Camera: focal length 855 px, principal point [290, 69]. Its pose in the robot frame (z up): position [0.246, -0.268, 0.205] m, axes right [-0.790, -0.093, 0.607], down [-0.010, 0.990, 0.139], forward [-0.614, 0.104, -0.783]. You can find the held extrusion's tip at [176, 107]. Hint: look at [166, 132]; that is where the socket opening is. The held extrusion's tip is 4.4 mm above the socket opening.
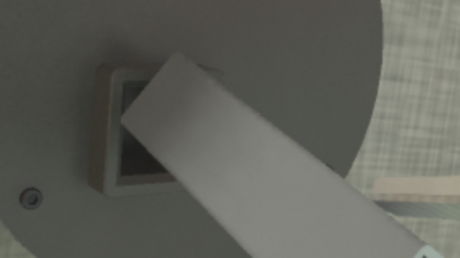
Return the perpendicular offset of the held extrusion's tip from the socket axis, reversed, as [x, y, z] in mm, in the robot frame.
[-0.5, 6.6, 0.0]
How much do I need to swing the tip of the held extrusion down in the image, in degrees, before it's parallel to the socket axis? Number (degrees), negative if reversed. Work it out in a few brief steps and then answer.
Tip at [176, 107]
50 mm back along its center line: [301, 217]
If it were straight, that would be at [316, 155]
The difference has a component of 63.9 px down in the image
At about 5.58 px/mm, that's 63.9 / 5.58 = 11.5 mm
Its back end leans asin(11.5 / 50) = 13° that way, so its tip points up in the image
=> 13
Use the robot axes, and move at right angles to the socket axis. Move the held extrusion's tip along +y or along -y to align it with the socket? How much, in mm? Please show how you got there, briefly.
Move down in the image ≈ 6.1 mm, along [0.33, 0.94, 0.00]
Move farther from the camera ≈ 2.6 mm, along [-0.94, 0.33, 0.00]
y: 6.1 × 0.94 + 2.6 × 0.33 = 6.6 mm
=> 6.6 mm +y
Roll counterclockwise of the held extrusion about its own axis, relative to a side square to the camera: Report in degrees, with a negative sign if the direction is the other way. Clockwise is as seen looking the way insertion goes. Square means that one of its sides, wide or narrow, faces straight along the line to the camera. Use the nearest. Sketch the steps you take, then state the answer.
Across its tip, its midline runs from [148, 142] to [204, 72]
Square to the camera, that would run from [146, 140] to [206, 74]
So it's rolled about 4° counterclockwise
=> 4
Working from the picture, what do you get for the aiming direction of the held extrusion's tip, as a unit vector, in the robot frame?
[-0.02, -0.24, -0.97]
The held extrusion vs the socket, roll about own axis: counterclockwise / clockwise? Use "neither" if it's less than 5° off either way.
clockwise
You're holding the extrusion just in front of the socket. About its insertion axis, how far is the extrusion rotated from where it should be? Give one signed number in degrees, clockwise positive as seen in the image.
+33°
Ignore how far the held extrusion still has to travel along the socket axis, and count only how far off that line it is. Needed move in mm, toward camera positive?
-2.6 mm
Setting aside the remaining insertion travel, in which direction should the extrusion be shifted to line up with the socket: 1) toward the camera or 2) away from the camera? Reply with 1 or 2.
2
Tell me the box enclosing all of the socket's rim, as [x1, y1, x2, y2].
[123, 88, 207, 178]
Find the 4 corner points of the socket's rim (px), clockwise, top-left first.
[130, 88], [207, 88], [200, 172], [123, 178]
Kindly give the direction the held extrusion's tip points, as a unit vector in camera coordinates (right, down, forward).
[-0.55, -0.37, 0.75]
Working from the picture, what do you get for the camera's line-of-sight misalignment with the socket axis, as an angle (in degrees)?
32
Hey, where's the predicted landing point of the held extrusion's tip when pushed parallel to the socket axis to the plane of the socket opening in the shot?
[167, 103]
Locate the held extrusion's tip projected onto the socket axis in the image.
[176, 135]
